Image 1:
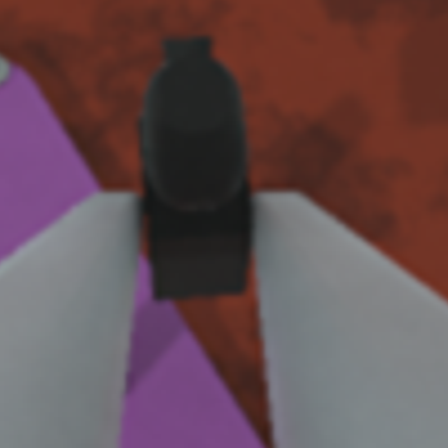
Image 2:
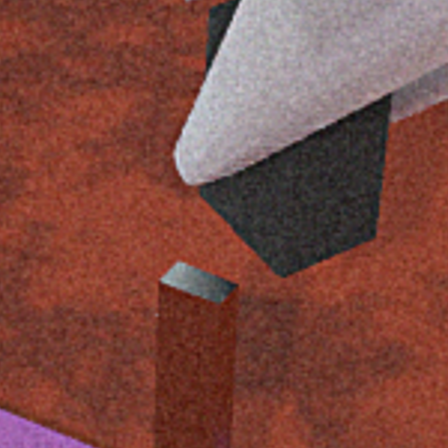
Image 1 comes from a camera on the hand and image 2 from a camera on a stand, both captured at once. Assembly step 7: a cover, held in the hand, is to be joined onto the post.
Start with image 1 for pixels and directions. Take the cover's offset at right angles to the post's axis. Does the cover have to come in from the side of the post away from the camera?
Yes

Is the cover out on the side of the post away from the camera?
Yes

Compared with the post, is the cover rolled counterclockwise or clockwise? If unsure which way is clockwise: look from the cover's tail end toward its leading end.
Clockwise

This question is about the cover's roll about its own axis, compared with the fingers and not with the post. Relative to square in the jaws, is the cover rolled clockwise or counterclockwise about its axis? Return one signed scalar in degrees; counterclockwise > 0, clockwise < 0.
5.0

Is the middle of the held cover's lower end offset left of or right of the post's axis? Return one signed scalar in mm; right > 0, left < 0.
12

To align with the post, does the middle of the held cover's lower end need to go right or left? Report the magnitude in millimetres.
Left, 12 mm

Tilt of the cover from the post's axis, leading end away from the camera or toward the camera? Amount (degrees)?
Away, 5.6°

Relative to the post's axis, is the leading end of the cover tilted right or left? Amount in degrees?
Right, 2.1°

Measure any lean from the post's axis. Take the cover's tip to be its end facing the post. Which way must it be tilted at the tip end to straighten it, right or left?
left
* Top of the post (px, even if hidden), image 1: (102,270)
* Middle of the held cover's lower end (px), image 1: (195,241)
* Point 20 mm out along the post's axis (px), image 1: (100,203)
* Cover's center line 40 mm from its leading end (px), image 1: (194,119)
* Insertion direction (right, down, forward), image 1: [-0.04, 0.43, 0.90]
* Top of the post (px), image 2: (198,282)
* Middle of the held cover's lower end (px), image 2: (286,215)
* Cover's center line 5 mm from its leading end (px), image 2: (289,179)
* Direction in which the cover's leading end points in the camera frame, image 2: [-0.10, 0.76, 0.64]
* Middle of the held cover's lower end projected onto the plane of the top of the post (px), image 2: (285,233)
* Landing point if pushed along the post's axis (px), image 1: (194,248)
